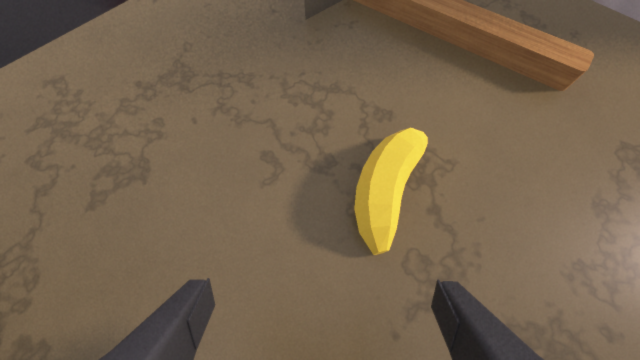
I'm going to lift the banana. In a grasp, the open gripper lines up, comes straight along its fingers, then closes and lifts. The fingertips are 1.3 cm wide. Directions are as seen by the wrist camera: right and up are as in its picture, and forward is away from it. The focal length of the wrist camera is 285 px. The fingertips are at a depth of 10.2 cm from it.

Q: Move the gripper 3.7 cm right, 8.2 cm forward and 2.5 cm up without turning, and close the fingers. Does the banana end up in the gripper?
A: Yes.

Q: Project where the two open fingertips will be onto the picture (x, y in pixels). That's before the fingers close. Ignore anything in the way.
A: (318, 204) and (441, 204)
